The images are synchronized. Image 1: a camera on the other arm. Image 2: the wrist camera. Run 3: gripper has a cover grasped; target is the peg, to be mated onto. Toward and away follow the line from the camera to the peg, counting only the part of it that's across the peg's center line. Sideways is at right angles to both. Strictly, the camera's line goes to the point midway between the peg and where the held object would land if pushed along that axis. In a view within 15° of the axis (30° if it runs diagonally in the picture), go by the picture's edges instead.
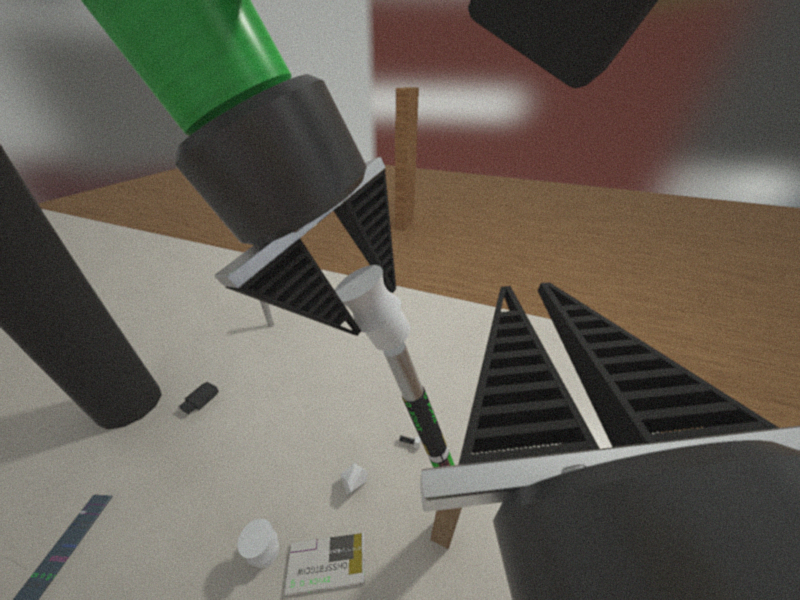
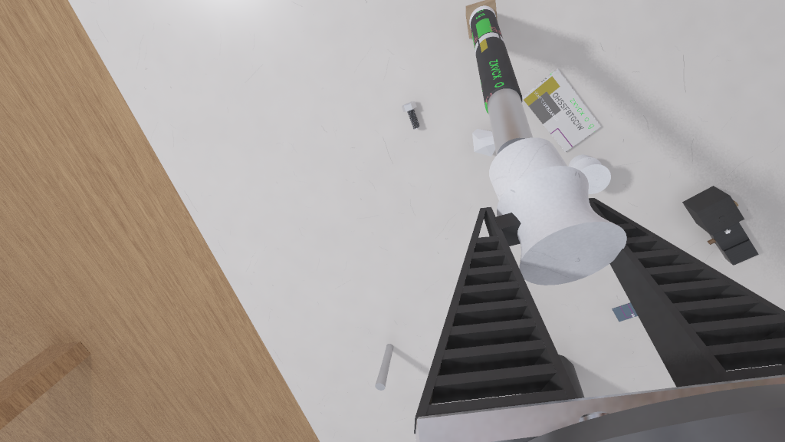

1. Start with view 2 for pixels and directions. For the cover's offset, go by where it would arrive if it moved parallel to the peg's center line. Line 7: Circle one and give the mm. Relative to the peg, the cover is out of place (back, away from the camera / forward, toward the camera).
Forward, toward the camera, 3 mm
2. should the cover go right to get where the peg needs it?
no
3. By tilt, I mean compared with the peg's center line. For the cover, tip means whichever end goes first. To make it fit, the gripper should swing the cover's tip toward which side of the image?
Right
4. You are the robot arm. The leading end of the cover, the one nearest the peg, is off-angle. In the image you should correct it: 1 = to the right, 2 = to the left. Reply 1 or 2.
1
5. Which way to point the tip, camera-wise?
Away from the camera.
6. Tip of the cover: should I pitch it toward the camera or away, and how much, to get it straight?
Away, 4.8°
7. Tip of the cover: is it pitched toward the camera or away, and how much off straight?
Toward, 4.8°
